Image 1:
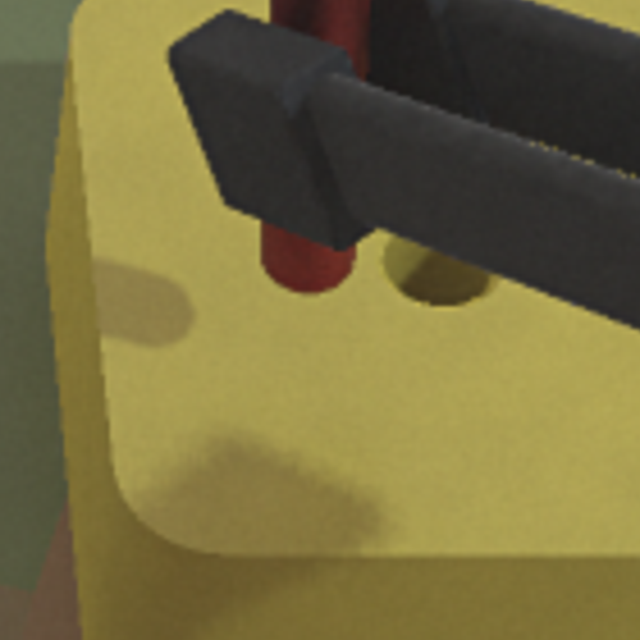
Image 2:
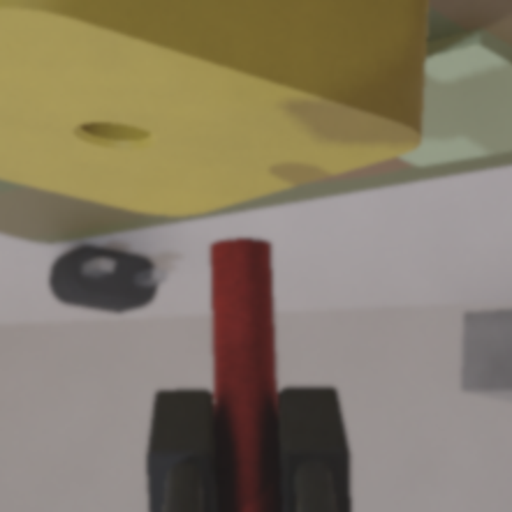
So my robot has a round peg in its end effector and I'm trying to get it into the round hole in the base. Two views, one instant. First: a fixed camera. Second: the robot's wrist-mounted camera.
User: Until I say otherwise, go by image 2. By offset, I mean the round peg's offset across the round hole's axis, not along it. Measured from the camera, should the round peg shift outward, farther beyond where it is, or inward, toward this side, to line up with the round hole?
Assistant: Outward
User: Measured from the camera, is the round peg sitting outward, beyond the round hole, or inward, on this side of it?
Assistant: Inward
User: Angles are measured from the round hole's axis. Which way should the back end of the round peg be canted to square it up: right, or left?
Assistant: It should be canted left.
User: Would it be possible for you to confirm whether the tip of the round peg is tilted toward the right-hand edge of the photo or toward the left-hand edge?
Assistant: It is tilted toward the left-hand edge.
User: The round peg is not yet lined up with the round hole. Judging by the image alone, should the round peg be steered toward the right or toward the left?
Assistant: Toward the left
